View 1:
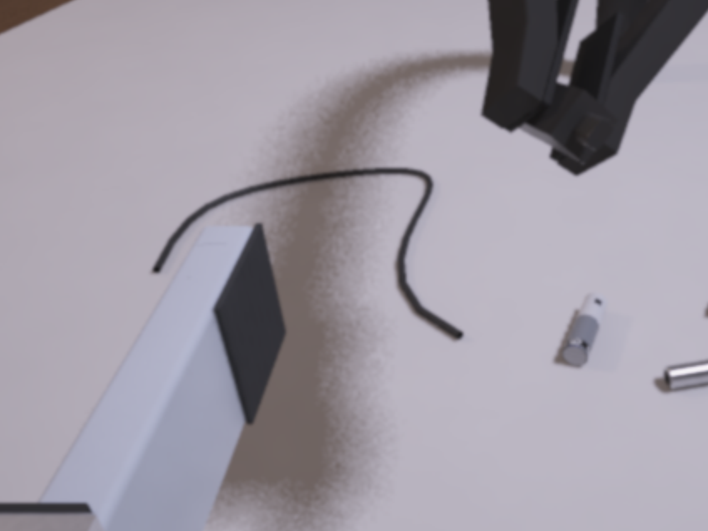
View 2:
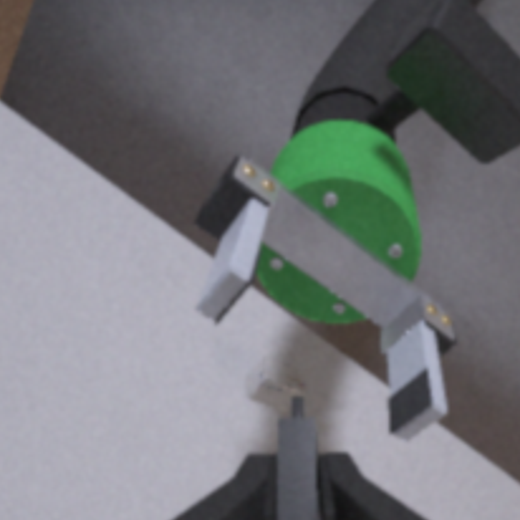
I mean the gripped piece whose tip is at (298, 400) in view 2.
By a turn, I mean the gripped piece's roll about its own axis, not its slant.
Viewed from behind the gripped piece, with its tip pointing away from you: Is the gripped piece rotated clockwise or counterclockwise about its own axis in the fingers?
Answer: Counterclockwise
